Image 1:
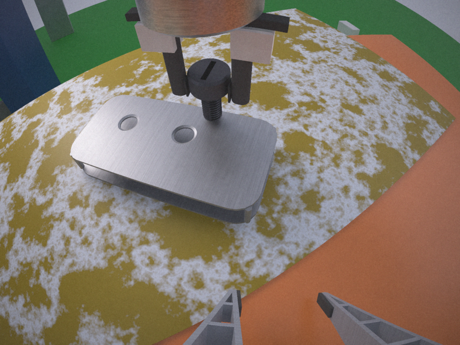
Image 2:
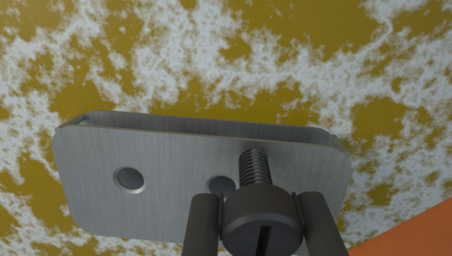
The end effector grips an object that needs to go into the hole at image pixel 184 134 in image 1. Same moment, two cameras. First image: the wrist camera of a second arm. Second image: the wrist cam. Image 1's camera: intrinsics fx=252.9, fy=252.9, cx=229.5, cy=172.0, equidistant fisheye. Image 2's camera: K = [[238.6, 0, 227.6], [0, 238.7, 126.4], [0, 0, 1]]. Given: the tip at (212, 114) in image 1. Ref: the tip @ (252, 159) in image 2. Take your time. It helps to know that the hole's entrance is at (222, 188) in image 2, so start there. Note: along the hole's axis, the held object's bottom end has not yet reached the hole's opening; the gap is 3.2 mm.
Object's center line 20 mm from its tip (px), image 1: (211, 98)
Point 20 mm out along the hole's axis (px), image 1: (179, 116)
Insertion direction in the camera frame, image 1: [0.03, 0.55, 0.83]
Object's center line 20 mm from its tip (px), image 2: (256, 186)
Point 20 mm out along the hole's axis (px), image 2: (218, 213)
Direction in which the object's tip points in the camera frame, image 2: [0.01, -0.52, 0.86]
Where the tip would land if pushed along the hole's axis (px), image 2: (252, 156)
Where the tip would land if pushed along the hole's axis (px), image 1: (213, 117)

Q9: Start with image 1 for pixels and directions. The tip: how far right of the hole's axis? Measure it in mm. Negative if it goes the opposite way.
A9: 26.0

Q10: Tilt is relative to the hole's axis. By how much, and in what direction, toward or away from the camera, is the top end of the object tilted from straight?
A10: 7° toward the camera

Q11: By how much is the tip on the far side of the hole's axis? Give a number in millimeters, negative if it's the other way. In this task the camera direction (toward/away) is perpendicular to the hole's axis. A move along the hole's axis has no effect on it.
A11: 13.2
